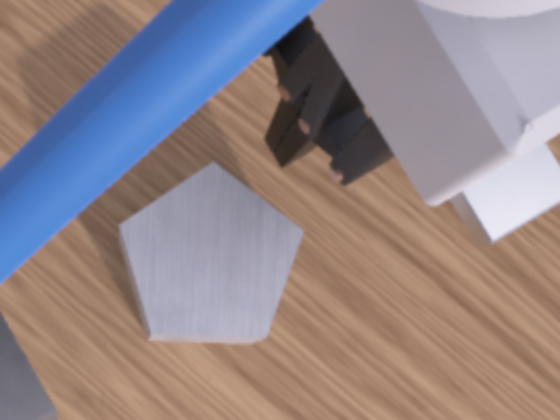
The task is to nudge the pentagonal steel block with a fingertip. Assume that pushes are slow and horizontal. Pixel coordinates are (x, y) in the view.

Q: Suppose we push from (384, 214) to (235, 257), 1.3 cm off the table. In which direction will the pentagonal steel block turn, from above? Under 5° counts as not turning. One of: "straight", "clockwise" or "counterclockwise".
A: straight

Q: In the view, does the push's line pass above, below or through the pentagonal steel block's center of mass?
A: Through it

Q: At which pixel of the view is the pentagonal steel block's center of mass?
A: (205, 265)

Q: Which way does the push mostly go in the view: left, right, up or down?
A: left
